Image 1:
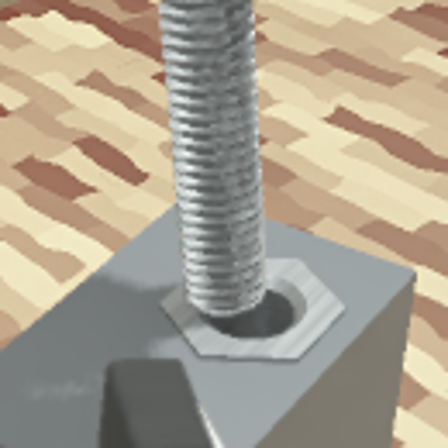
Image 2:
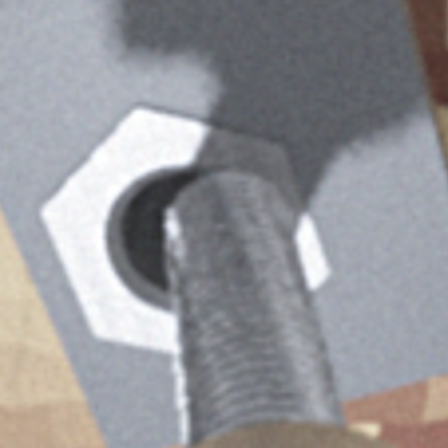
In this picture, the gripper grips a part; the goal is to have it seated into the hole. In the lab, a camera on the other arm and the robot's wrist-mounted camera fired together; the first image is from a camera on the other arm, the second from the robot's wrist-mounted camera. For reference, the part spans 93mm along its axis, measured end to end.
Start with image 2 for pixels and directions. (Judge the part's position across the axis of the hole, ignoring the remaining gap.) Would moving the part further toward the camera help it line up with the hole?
No

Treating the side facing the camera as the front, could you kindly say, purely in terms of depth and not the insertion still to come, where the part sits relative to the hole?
In front of it

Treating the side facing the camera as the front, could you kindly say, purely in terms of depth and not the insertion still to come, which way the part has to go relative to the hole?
Toward the back

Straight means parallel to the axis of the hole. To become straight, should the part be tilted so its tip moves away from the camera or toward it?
It should be tilted so its tip moves toward the camera.

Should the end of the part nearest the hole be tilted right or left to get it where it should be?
right

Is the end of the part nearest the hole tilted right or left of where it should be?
left

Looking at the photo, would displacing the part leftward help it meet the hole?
Yes

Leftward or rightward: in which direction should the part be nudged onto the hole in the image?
Leftward
